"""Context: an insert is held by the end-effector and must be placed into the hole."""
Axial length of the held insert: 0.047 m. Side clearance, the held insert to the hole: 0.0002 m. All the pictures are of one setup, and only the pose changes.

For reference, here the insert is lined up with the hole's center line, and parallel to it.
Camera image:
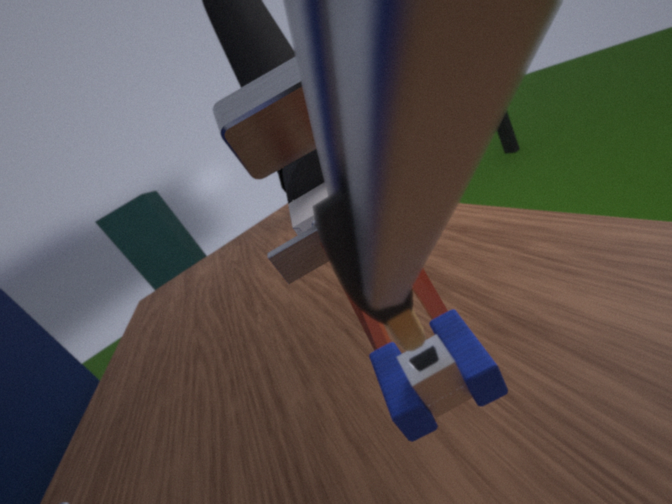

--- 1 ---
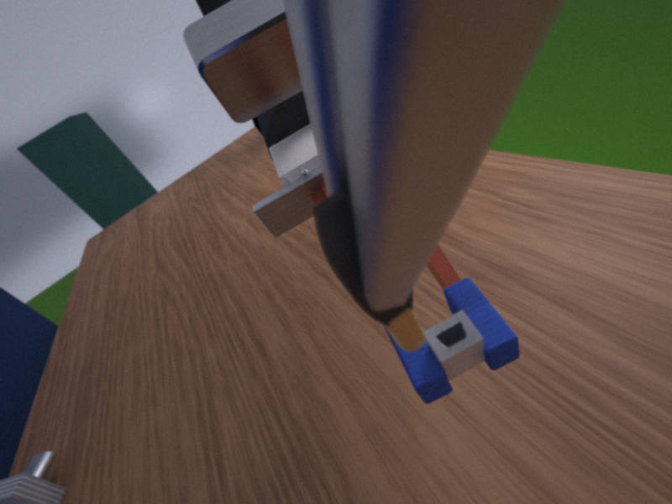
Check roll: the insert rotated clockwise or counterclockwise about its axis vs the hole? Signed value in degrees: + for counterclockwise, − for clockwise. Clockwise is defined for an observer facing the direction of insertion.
8.6

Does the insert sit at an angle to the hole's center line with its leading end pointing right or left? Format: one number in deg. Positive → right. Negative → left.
2.7

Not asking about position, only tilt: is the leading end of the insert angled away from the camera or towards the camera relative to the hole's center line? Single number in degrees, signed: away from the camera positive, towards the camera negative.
-12.8

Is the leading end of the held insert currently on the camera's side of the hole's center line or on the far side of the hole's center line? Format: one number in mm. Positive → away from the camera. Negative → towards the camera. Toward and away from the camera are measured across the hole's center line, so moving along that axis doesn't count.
-1.9

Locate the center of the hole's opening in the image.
[452, 335]

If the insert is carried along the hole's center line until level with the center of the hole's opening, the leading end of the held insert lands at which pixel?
[421, 354]

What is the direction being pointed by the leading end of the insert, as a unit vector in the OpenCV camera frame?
[0.43, 0.63, 0.65]

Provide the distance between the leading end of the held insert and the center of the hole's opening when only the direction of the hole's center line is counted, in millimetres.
8.0

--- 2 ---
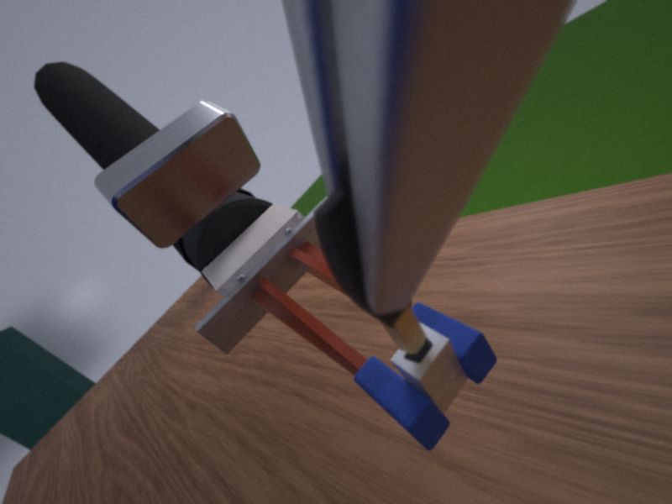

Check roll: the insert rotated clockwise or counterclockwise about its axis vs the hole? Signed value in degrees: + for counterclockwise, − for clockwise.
0.0

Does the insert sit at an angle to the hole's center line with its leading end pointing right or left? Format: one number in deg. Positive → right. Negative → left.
0.0

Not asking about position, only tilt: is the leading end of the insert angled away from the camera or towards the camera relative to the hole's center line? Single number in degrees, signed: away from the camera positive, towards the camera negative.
-0.4

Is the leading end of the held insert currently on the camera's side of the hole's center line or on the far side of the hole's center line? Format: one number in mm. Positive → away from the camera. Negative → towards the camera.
0.0

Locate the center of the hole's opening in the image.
[419, 349]

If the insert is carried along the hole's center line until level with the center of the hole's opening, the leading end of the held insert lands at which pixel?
[418, 349]

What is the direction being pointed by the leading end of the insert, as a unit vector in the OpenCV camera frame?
[0.43, 0.63, 0.65]

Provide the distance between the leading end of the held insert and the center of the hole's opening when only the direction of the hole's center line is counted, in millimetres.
1.5

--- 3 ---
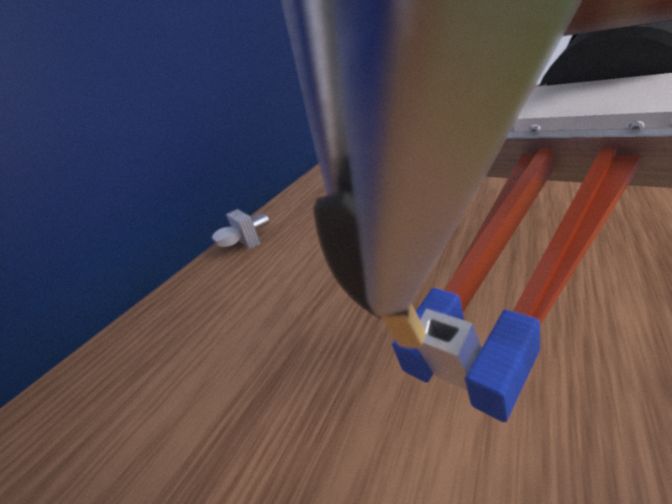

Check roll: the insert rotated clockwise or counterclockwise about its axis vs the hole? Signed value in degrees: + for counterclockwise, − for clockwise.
23.8

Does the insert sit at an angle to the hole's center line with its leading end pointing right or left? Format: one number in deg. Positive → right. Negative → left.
-1.2

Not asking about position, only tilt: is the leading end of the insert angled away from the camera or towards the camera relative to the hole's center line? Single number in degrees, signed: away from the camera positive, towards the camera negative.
-0.2

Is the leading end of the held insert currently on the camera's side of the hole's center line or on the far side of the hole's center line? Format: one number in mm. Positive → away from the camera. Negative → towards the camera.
-0.6

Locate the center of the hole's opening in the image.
[440, 330]

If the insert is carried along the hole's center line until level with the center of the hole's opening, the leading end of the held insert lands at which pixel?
[415, 346]

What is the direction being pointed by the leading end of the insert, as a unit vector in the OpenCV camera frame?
[0.42, 0.63, 0.65]

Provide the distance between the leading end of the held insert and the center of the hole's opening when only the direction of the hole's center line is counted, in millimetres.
1.2

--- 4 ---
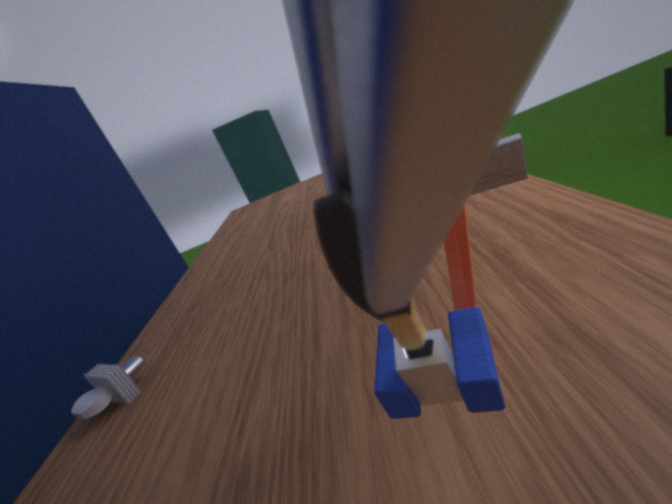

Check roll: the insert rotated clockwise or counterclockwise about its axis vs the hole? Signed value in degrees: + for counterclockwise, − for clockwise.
0.0

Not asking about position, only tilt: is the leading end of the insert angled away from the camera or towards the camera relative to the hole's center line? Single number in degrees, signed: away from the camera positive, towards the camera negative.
-0.3

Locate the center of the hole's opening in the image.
[418, 349]

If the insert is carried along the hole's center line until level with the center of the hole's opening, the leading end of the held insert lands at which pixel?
[418, 349]

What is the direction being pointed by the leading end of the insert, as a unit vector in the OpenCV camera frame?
[0.43, 0.64, 0.64]

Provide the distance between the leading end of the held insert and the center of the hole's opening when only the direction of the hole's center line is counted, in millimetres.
2.3

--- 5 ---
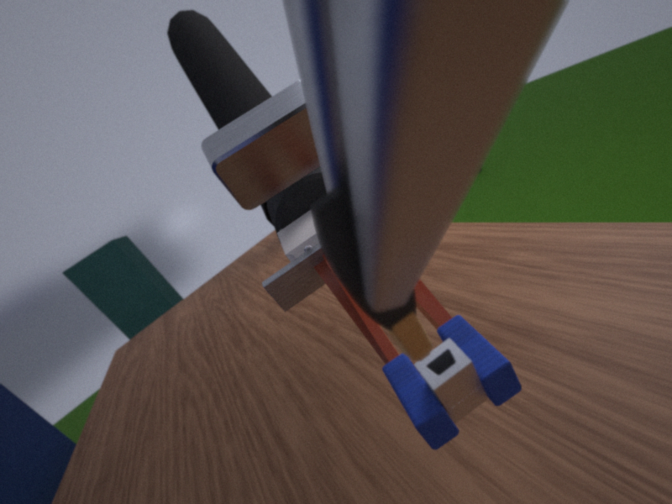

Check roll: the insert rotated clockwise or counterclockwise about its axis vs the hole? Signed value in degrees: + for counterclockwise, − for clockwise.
0.4

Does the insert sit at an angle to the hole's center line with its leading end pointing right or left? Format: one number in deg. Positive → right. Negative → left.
0.3

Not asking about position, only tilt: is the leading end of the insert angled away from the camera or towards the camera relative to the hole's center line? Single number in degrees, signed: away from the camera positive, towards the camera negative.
-3.2

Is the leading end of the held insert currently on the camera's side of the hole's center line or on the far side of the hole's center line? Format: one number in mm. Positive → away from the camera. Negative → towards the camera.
-3.1

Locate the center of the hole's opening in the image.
[441, 362]

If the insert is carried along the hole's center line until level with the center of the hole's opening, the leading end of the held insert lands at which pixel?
[437, 378]

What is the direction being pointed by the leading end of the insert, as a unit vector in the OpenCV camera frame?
[0.46, 0.68, 0.58]

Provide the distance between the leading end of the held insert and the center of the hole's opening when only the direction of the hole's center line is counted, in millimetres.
12.9

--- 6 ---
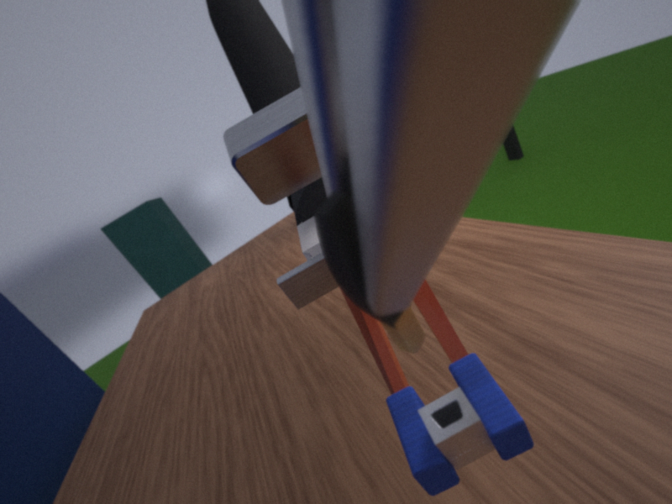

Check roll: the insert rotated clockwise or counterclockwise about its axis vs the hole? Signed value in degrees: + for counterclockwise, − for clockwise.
29.7

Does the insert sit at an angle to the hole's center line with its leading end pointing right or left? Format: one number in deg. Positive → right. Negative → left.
-0.3

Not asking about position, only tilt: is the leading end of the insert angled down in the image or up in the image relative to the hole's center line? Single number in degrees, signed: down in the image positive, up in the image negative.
-1.0

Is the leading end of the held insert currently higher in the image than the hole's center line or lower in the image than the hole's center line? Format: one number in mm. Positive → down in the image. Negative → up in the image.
-10.8

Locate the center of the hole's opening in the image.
[447, 414]

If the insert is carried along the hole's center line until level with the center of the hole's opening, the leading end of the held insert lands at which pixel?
[433, 373]

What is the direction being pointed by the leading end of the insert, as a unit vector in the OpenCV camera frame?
[0.43, 0.63, 0.65]

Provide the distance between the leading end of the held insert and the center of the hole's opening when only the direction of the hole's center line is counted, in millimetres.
15.2

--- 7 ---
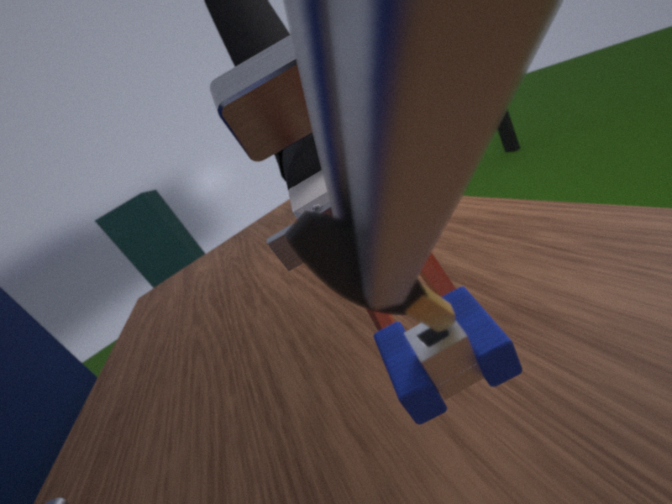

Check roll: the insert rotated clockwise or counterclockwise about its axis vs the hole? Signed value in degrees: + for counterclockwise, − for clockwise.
0.0

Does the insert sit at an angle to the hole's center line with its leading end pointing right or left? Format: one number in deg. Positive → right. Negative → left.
18.8

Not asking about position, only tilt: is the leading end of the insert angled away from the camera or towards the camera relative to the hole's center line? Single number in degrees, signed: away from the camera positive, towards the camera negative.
2.5

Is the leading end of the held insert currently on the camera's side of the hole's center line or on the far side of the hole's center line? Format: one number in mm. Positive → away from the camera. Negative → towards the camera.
0.7

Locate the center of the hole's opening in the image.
[434, 334]

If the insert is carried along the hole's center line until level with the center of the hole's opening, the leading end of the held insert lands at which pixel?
[449, 325]

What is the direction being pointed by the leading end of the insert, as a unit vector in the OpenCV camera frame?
[0.68, 0.43, 0.59]

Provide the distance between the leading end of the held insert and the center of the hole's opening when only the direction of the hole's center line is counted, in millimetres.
1.1
